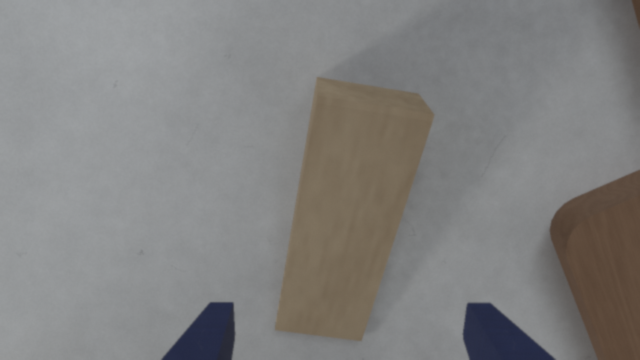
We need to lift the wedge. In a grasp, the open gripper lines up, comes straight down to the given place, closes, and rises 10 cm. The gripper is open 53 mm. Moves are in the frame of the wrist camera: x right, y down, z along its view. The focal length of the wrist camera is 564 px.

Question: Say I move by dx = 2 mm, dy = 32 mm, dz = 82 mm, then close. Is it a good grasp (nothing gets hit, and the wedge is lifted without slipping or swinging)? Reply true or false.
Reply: false
